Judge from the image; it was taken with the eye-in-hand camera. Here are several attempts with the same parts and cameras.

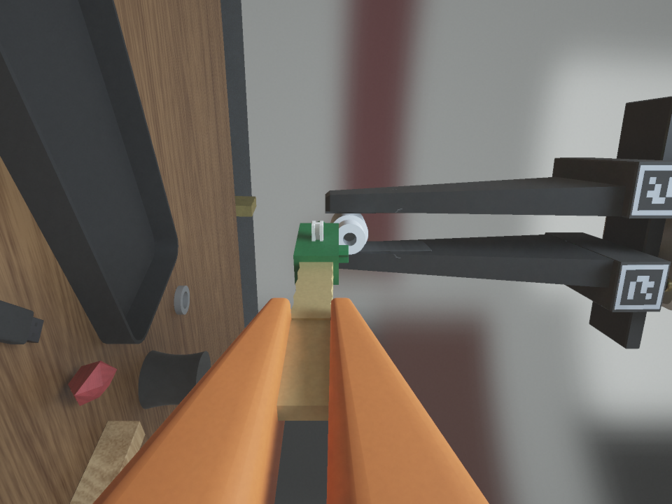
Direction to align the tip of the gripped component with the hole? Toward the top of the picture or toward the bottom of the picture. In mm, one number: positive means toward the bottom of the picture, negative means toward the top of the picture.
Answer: 4.4
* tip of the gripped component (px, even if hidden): [320, 226]

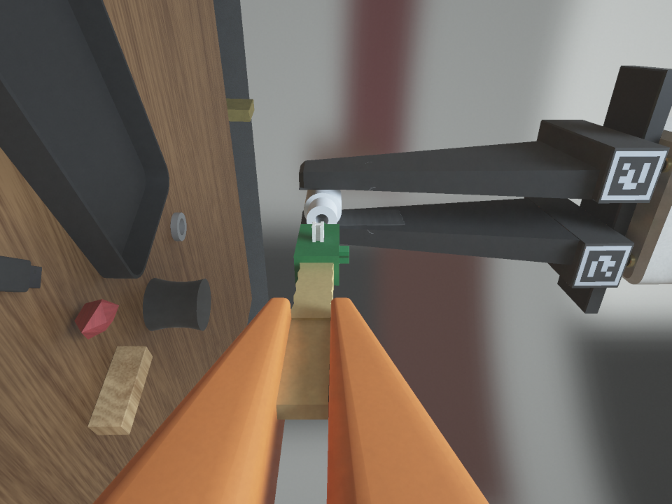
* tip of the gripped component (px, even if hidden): [321, 227]

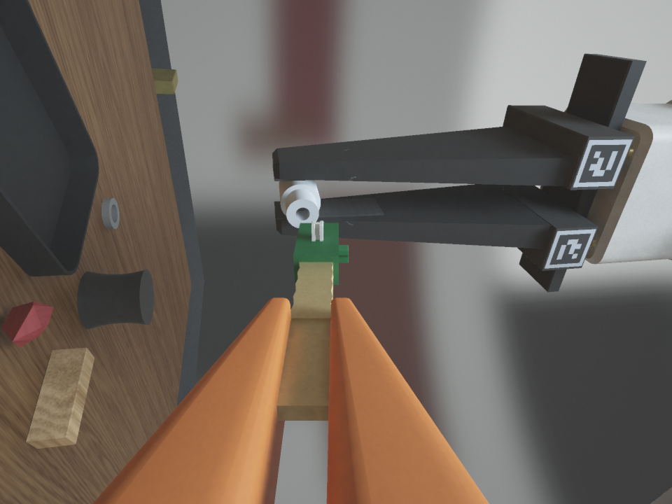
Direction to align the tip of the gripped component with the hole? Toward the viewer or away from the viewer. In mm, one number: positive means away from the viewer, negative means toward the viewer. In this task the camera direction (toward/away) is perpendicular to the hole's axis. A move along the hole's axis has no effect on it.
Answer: -5.2
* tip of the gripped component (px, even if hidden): [320, 226]

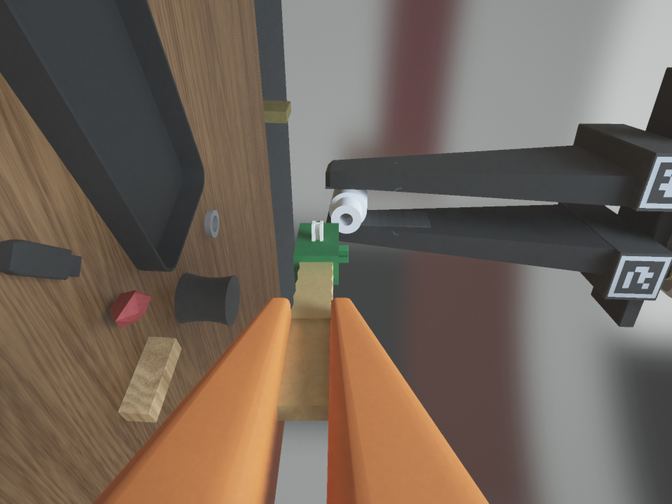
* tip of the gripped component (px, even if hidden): [320, 226]

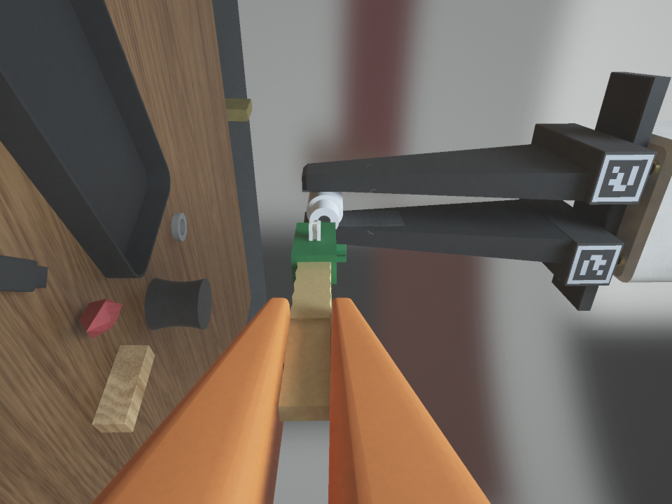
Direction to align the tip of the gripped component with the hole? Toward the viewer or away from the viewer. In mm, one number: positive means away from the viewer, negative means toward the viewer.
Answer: 2.8
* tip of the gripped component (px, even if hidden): [317, 225]

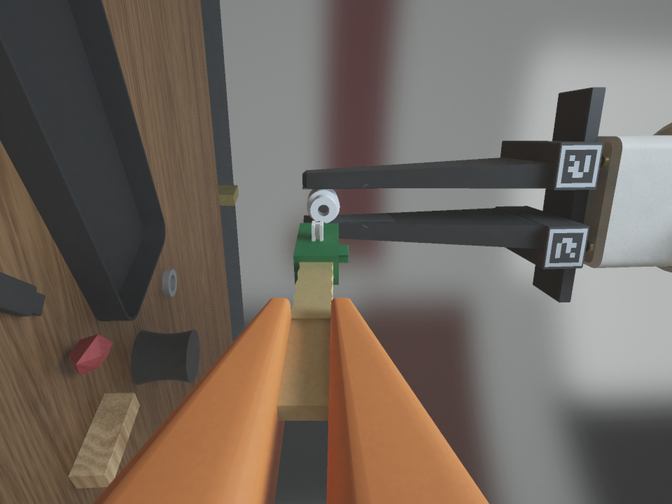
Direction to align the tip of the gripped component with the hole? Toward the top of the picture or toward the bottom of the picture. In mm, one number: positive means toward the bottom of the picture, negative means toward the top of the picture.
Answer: -0.2
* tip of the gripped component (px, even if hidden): [320, 226]
